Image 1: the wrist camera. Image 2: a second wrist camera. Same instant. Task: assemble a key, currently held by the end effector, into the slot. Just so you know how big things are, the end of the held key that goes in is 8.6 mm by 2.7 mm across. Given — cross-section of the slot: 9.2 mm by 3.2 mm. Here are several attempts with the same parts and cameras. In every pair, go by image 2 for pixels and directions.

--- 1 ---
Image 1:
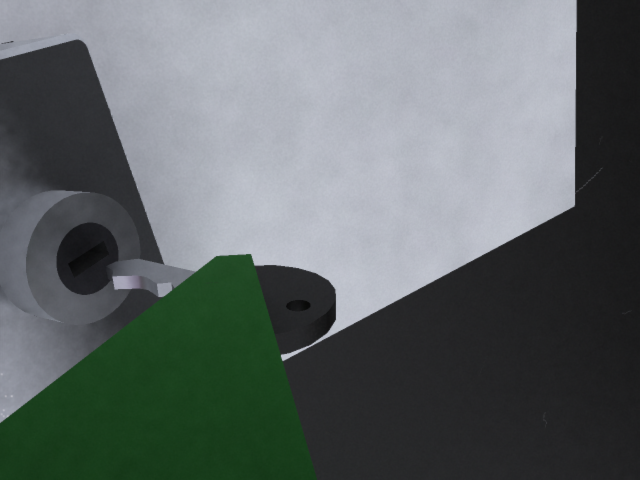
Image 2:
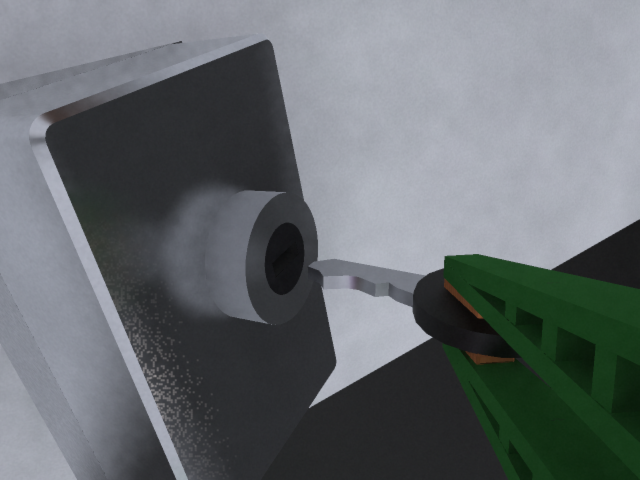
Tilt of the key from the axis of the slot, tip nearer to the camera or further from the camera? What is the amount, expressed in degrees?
2.6° nearer
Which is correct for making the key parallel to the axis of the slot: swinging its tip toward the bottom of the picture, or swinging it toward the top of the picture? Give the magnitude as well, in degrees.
3.5° down
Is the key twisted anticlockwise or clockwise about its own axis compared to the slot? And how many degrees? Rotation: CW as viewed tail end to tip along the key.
10.2° clockwise
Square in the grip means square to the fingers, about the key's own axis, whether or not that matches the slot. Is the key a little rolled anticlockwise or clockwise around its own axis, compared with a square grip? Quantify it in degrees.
6.6° anticlockwise
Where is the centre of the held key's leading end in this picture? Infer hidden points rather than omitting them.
[311, 270]
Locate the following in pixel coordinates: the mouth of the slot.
[285, 258]
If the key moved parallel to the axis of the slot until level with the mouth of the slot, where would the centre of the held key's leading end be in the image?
[288, 267]
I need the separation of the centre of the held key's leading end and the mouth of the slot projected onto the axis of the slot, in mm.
5.4

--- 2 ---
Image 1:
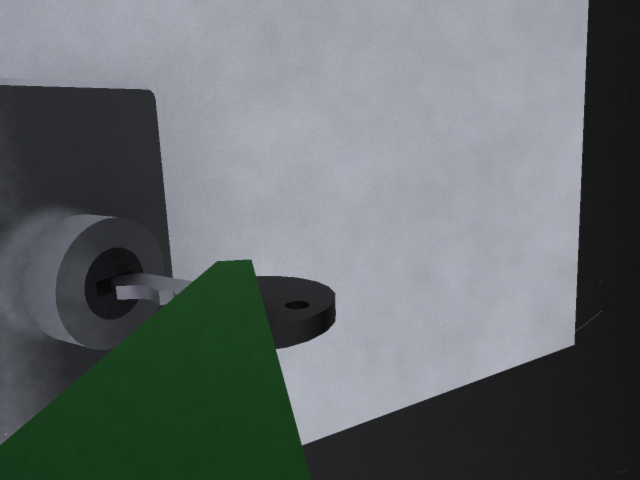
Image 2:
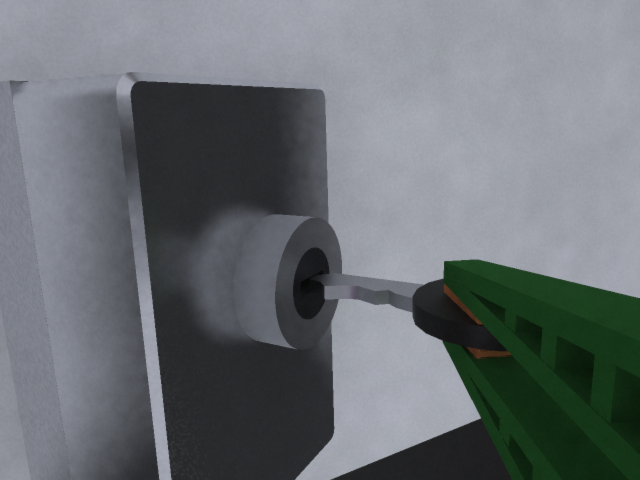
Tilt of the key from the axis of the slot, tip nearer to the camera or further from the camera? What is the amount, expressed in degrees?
0.0°
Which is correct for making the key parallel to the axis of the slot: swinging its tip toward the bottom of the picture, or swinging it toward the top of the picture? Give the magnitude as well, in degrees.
0.0°
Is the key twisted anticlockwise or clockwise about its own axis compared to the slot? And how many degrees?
0.0°
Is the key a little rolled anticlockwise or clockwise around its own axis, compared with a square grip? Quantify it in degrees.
0.0°
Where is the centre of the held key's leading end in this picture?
[312, 283]
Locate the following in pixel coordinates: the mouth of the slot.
[312, 283]
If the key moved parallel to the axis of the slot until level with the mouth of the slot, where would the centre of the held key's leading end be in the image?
[312, 283]
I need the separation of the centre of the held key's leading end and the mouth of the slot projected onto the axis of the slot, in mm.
0.2

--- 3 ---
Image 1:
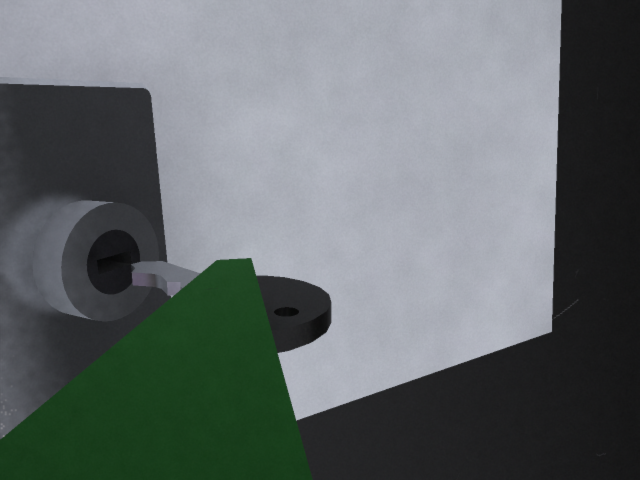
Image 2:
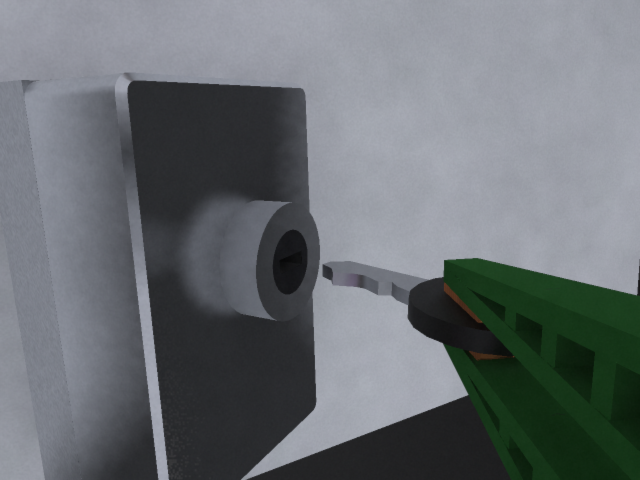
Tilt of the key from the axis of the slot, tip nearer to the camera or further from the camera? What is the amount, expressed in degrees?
9.4° further
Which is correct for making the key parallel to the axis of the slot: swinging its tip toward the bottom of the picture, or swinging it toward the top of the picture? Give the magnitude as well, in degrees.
5.8° down
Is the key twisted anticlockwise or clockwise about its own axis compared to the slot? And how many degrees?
0.0°
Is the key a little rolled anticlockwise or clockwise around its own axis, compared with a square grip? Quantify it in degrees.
0.3° clockwise
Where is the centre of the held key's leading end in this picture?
[326, 269]
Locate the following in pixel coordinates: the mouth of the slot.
[291, 262]
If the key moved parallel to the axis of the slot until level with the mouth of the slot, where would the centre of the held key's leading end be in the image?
[282, 263]
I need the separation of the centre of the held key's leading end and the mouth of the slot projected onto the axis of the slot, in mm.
11.0

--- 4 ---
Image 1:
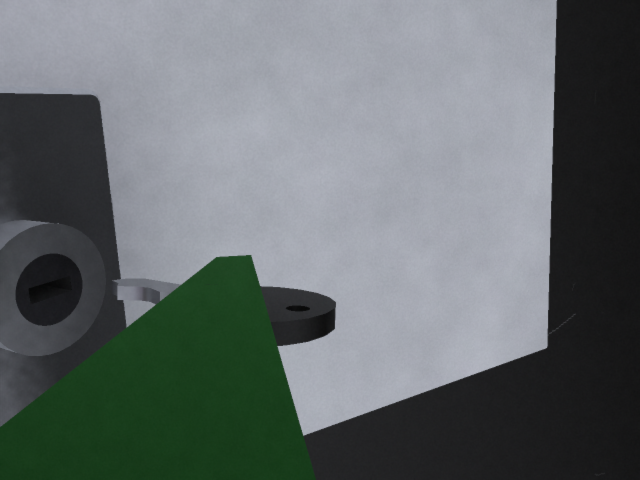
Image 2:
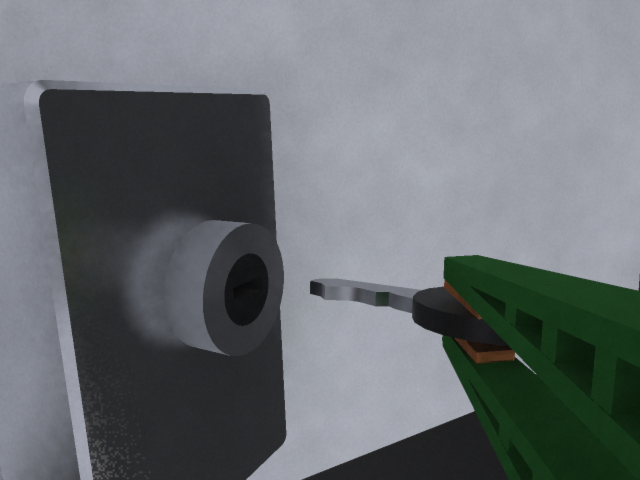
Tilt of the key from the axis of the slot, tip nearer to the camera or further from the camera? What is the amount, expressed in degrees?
0.2° further
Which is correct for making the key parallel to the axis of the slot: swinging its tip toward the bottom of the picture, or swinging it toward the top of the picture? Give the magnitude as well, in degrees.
0.1° down
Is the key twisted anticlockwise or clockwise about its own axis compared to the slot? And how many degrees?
7.5° clockwise
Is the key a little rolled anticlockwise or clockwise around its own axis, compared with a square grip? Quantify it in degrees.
7.5° clockwise
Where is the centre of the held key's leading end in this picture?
[313, 286]
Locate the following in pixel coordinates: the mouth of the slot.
[247, 289]
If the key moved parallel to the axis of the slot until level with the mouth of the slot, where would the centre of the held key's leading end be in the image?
[267, 279]
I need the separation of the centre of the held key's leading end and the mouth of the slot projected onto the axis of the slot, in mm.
11.2

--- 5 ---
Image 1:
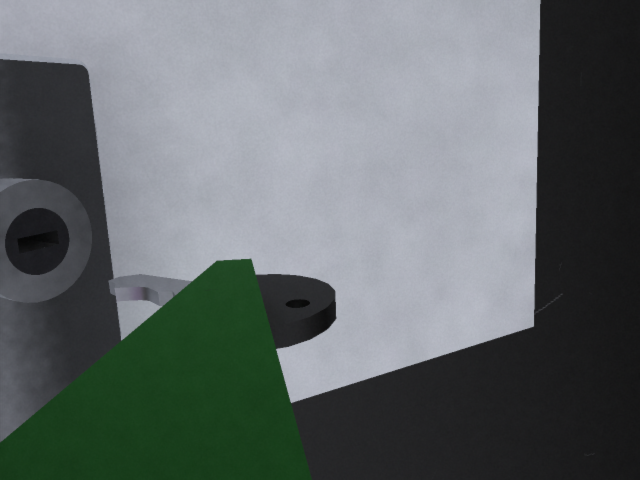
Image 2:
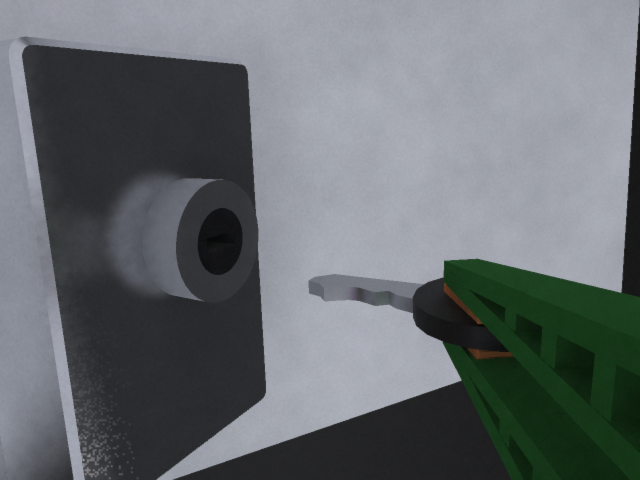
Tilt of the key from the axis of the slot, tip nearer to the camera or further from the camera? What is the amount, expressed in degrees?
2.1° nearer
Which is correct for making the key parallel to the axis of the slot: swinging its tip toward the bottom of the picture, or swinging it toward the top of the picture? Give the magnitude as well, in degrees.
1.3° up
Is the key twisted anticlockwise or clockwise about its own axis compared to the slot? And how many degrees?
1.4° anticlockwise
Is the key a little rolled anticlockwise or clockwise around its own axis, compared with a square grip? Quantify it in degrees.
1.4° anticlockwise
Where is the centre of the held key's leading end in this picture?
[311, 285]
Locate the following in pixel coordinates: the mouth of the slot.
[221, 241]
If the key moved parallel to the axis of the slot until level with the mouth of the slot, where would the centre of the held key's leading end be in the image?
[226, 271]
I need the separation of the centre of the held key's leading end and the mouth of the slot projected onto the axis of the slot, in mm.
22.2
